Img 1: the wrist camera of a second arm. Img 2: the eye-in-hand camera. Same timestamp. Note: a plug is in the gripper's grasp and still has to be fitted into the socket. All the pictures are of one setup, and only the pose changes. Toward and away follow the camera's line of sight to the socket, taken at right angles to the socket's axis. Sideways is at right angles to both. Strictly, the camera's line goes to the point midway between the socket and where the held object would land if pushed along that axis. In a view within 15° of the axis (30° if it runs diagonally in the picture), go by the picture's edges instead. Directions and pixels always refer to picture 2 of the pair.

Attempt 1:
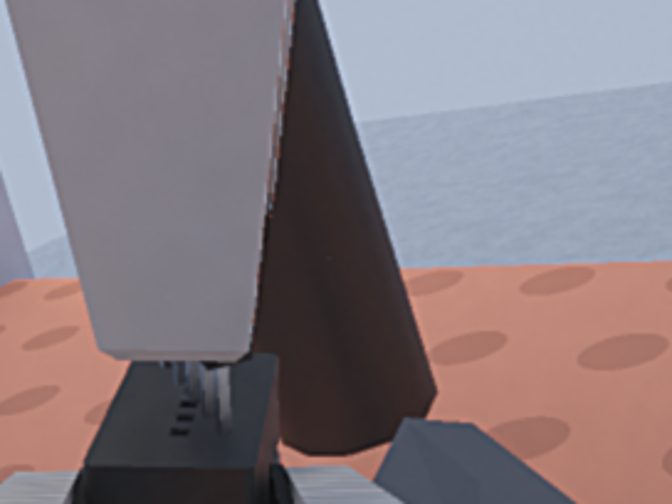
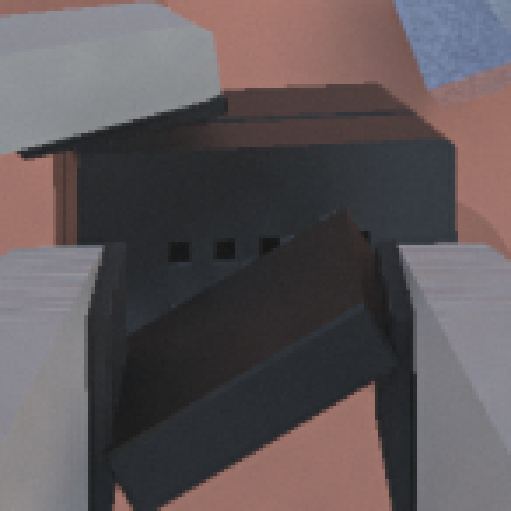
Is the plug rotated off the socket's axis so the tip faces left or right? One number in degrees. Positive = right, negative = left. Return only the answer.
10
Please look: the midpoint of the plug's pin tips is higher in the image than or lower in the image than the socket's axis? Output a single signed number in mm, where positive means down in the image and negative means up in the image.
0.8
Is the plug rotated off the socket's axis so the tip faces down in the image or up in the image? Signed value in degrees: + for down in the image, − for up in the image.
0
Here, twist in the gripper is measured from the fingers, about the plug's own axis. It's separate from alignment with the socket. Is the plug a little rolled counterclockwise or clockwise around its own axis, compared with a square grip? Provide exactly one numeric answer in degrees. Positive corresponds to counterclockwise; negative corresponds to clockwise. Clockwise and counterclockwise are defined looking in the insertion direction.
30
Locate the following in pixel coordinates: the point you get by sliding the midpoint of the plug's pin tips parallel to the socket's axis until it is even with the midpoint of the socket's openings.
(247, 261)
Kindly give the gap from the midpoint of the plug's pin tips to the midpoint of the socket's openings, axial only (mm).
1.3 mm

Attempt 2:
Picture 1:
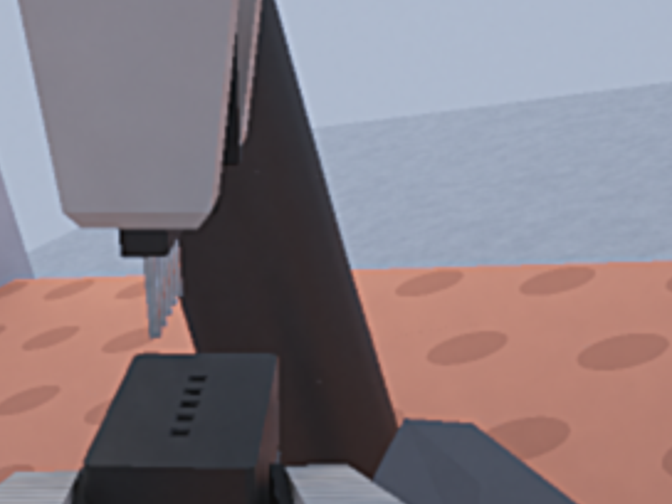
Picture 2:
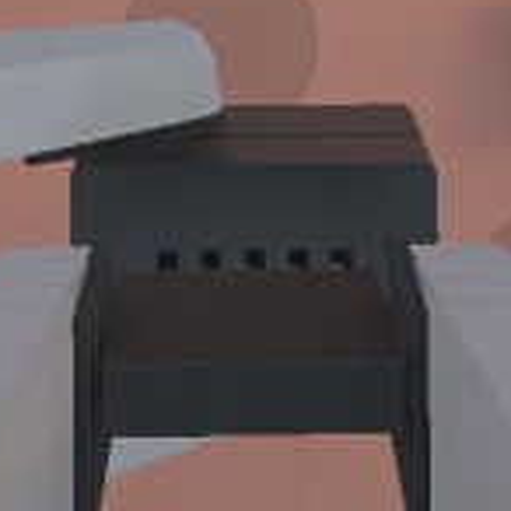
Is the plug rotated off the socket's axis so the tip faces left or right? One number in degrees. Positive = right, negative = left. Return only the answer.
-1
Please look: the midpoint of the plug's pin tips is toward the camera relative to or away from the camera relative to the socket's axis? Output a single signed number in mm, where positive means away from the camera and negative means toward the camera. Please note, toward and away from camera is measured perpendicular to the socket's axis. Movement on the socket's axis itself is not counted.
-1.7
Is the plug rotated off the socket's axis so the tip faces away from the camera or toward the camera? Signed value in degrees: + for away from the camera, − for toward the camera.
3
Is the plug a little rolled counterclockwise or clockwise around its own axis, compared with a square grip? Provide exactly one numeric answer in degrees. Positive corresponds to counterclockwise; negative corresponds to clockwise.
0
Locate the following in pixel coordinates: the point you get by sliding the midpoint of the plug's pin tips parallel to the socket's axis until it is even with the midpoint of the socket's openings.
(243, 239)
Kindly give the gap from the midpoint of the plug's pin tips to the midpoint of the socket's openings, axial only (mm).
9.3 mm

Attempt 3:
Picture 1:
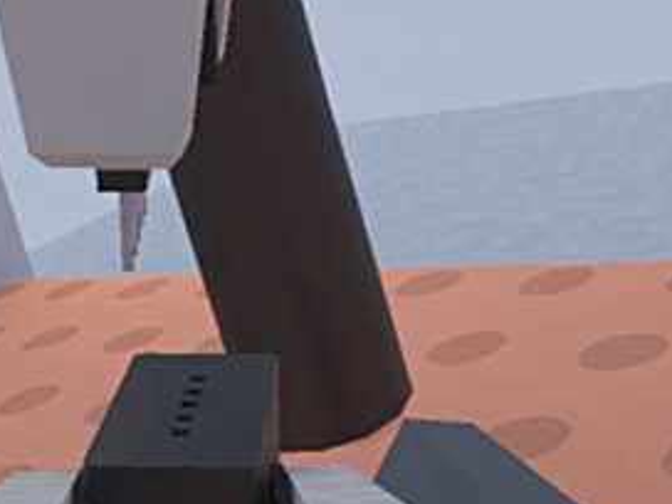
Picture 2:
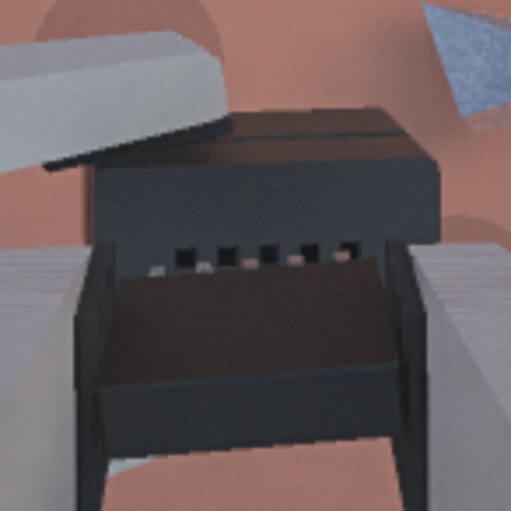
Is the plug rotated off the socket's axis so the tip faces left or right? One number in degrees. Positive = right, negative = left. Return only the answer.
7
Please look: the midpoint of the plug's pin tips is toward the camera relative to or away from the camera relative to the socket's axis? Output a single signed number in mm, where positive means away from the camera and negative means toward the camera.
-5.2
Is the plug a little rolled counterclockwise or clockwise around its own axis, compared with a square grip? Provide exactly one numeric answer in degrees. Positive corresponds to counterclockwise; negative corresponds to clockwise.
4
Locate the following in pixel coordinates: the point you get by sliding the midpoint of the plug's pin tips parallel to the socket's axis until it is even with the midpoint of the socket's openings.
(224, 210)
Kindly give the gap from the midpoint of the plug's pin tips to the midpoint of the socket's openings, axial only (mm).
17.6 mm

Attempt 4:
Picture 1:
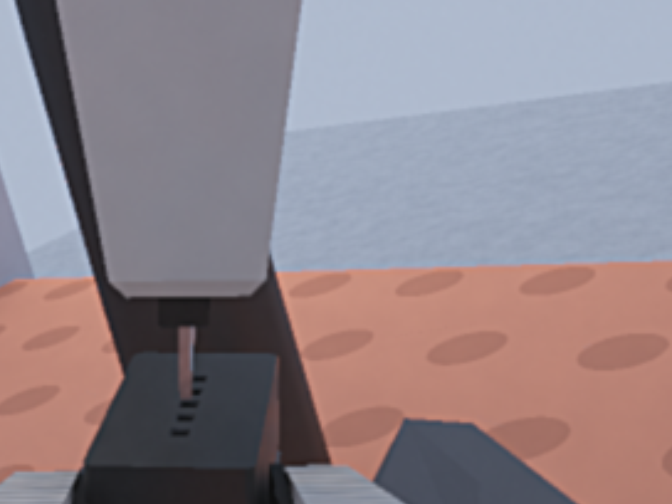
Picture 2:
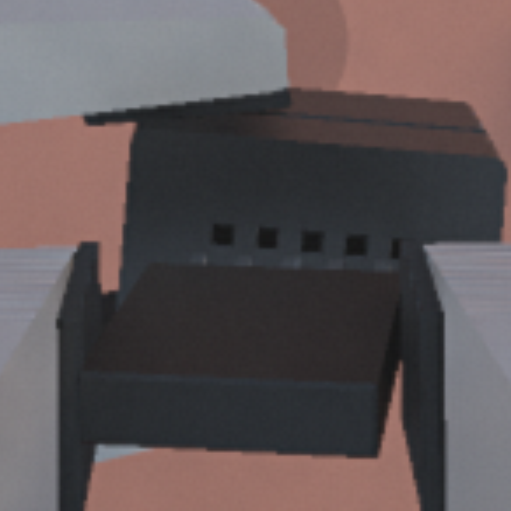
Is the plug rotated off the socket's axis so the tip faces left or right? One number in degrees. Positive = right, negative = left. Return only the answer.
9
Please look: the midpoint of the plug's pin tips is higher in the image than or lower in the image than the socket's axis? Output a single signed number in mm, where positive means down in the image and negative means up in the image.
0.2
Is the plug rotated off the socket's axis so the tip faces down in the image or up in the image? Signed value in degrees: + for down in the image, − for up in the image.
-2
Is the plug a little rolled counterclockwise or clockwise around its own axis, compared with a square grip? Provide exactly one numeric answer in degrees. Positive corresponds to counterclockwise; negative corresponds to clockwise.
0
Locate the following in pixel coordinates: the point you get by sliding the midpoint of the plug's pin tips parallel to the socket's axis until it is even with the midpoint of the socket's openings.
(289, 245)
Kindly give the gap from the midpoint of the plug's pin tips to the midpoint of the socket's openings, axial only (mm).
5.2 mm

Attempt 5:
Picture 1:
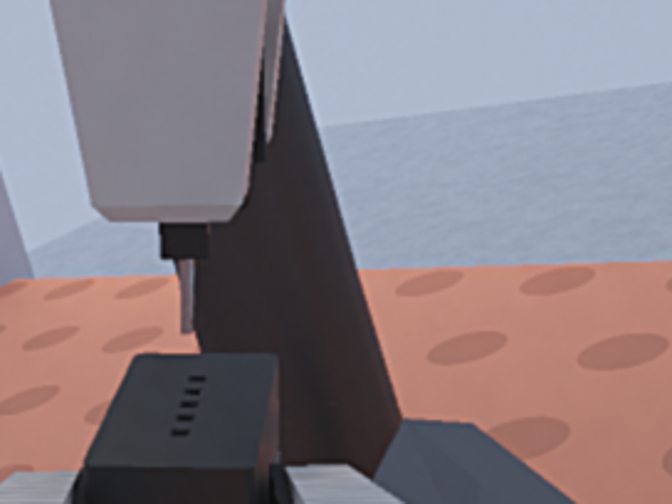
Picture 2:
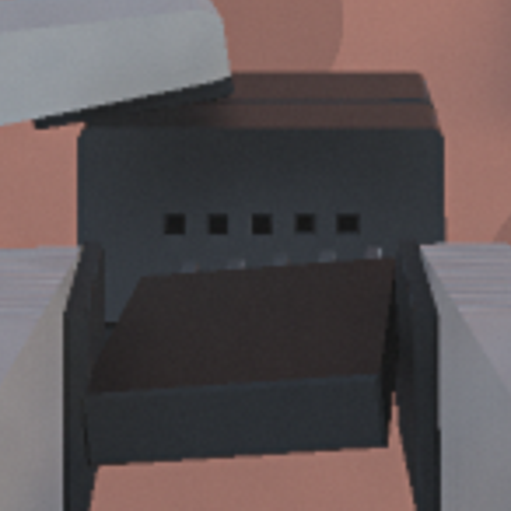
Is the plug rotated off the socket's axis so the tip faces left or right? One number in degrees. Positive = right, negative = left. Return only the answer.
5
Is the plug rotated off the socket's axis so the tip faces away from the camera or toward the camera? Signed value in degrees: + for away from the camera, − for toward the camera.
-2
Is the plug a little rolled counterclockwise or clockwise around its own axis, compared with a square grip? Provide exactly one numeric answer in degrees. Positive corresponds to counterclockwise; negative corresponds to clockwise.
6
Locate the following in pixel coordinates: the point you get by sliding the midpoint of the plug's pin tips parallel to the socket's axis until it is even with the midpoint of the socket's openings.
(283, 225)
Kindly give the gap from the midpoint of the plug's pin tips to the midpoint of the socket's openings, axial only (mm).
9.7 mm

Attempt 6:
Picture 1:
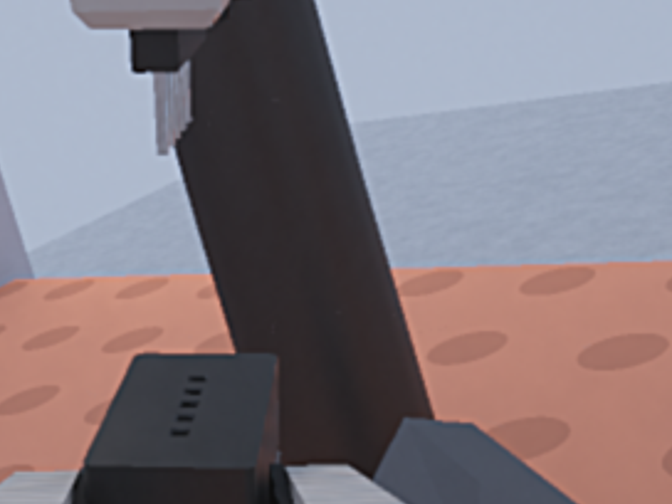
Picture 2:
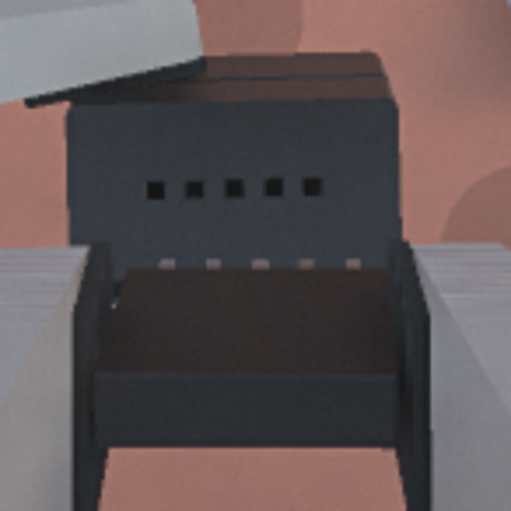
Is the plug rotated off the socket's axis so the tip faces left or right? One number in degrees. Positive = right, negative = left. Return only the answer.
2
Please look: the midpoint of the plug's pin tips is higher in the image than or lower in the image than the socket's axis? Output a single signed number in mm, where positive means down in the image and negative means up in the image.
-0.8
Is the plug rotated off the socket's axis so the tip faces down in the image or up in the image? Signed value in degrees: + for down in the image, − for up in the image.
0
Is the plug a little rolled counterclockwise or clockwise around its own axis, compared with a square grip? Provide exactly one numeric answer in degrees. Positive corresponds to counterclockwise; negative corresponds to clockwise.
0
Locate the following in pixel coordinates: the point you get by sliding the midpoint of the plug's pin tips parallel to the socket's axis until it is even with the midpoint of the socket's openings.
(258, 180)
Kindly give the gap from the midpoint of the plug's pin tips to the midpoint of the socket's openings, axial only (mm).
26.3 mm
